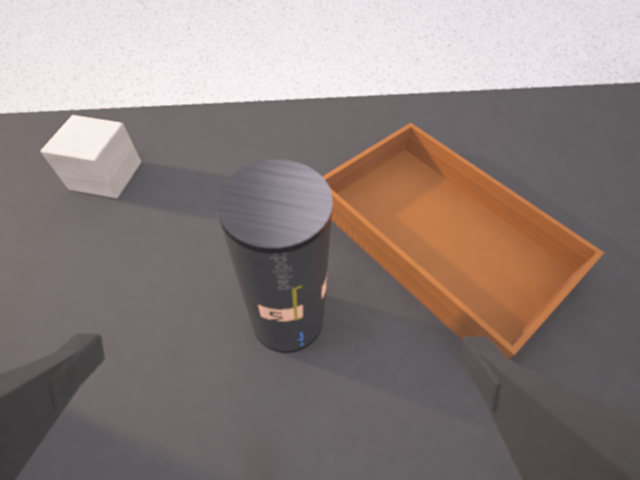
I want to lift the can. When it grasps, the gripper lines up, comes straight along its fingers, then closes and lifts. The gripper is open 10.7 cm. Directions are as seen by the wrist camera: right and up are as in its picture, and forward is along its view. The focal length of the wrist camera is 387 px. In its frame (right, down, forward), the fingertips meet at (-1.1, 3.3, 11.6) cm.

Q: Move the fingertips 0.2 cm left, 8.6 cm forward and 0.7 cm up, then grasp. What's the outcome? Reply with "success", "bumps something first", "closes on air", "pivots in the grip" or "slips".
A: slips
